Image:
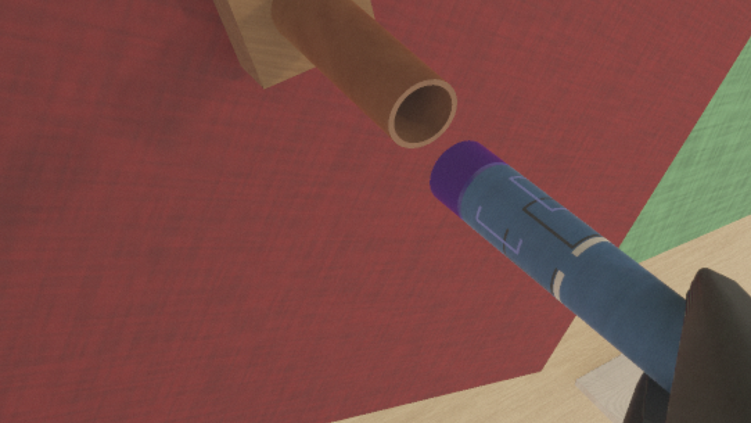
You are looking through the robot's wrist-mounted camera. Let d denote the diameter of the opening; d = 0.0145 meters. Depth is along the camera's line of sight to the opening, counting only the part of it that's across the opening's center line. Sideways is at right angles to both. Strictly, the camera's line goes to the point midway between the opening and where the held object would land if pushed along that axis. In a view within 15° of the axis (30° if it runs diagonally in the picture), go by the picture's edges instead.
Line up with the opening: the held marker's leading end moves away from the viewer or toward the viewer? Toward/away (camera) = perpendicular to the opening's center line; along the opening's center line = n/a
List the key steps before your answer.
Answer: Leading end at [456, 169], opening at [423, 114]
Gap along the axis ≈ 19.4 mm
Pushed straight in, it lands at [400, 117]
Its miss has a component of 14.4 px toward the viewer
Scale that way ≈ 3.35 px/mm
Offset = 14.4 / 3.35 = 4.3 mm
=> away

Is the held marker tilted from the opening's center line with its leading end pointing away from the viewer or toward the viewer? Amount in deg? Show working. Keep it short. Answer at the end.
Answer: Leading end at [456, 169]
50 mm back along its center line: [632, 309]
If it were straight, that would be at [626, 326]
The difference has a component of 6.5 px toward the viewer
At about 2.01 px/mm, that's 6.5 / 2.01 = 3.2 mm
Its rear end leans asin(3.2 / 50) = 4° that way, so its leading end points away from the viewer
=> away, 4 degrees

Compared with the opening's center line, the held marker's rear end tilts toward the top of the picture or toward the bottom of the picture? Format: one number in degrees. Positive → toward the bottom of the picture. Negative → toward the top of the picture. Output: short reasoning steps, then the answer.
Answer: Leading end at [456, 169]
50 mm back along its center line: [632, 309]
If it were straight, that would be at [626, 326]
The difference has a component of 16.7 px toward the top of the picture
At about 5.67 px/mm, that's 16.7 / 5.67 = 2.9 mm
Its rear end leans asin(2.9 / 50) = 3° that way, so its leading end points toward the bottom of the picture
=> -3

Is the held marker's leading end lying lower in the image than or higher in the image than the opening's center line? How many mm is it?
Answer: lower, 3.8 mm

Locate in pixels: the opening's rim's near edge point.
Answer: [405, 97]

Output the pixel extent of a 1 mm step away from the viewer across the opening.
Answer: 3.3

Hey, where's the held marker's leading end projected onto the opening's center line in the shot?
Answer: [479, 164]
